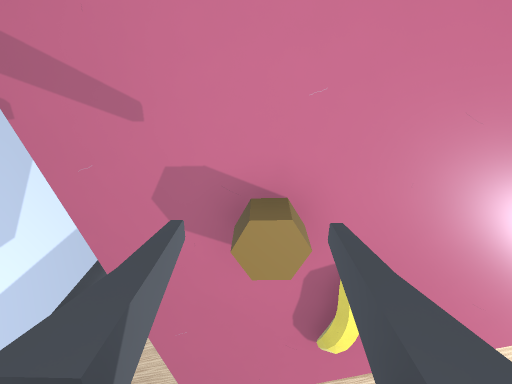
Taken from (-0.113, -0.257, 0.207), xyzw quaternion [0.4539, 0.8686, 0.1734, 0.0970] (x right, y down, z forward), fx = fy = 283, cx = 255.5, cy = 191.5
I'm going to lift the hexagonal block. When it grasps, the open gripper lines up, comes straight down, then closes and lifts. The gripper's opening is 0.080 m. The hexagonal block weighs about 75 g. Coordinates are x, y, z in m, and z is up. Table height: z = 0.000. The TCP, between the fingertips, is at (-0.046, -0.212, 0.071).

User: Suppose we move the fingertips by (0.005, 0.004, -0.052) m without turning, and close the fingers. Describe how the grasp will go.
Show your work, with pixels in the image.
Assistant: Open fingertips: (202, 200) and (311, 202)
Their height above the table: 0.019 m
Way in: clear.
The fingers overlap it by 0.018 m from their tips.
They only catch its edge, so the first finger pushes it aside.
Answer: A finger catches its edge, and pushes it aside.

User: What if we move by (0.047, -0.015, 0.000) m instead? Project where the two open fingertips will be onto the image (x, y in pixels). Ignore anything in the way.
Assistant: (124, 272) and (257, 274)

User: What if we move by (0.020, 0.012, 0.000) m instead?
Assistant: (185, 263) and (322, 265)
